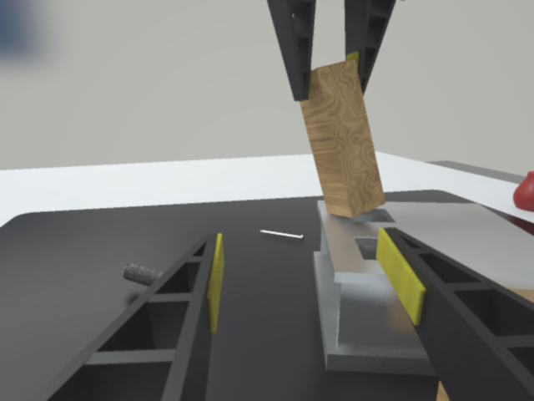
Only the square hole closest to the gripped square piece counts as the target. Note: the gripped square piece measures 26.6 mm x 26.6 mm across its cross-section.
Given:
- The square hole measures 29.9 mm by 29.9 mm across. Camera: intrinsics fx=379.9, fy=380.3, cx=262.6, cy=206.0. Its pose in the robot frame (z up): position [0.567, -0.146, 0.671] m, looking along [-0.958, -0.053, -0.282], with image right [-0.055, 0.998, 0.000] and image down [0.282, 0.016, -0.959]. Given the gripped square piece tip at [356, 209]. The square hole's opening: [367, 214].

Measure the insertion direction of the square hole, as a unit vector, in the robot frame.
[0.00, 0.00, -1.00]
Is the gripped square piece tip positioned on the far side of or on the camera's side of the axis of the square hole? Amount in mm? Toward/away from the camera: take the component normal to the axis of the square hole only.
Can't tell exactly from this view: somewhere between 12 mm to the camera's side and 2 mm to the camera's side. A closer look or another angle would help.
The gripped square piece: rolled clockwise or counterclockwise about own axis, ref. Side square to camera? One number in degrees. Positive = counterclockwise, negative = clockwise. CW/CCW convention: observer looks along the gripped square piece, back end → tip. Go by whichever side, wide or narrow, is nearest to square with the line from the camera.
35
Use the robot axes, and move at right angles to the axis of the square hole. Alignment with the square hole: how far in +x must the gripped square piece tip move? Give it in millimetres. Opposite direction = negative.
-5
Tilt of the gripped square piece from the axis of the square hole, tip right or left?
right
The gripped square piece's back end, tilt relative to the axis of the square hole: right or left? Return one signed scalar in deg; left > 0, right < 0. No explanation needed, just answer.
16
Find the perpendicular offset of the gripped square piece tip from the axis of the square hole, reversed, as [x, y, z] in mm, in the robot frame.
[-4.9, 8.6, 0.0]
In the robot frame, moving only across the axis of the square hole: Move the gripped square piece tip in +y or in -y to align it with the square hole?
+y
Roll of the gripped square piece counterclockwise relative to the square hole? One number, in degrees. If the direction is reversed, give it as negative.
29
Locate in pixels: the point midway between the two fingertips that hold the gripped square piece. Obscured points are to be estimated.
[328, 102]
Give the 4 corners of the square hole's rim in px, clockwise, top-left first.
[341, 207], [385, 208], [396, 222], [347, 221]
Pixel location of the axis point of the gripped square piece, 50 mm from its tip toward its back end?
[338, 132]
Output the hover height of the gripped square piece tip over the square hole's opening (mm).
5 mm
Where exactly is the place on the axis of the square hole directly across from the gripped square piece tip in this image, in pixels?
[368, 207]
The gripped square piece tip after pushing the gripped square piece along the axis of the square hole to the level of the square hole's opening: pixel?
[355, 216]
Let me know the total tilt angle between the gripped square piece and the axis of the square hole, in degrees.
16 deg
